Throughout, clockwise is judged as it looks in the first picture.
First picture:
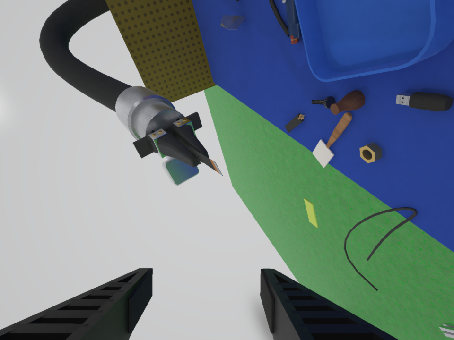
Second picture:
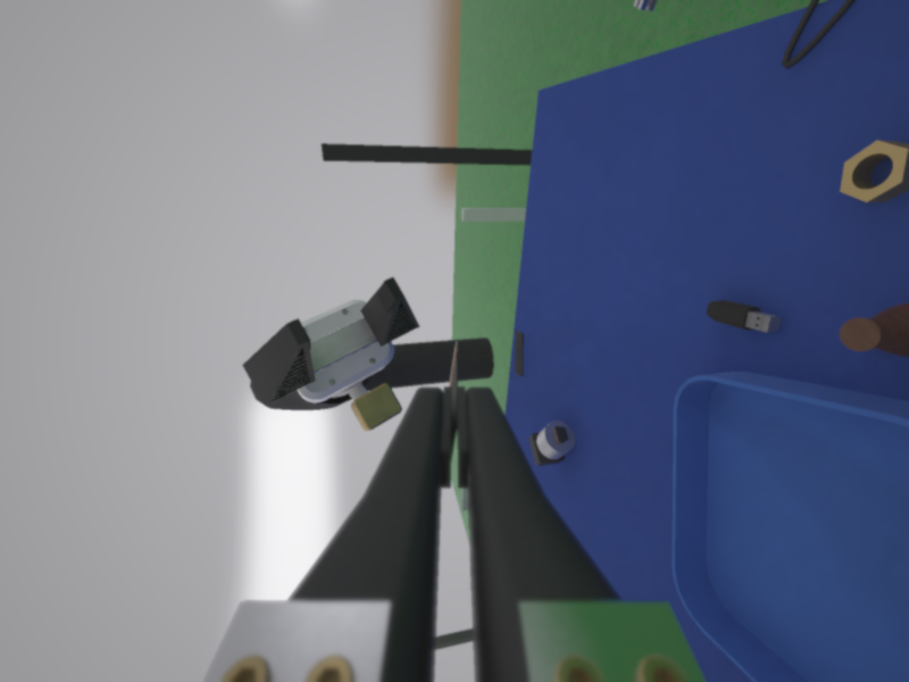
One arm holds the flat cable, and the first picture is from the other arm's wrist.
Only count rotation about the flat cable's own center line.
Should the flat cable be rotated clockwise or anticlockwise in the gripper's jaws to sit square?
Clockwise

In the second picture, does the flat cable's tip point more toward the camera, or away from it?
Away

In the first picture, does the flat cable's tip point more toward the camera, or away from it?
Toward

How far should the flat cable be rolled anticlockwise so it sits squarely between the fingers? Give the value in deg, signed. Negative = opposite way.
-8
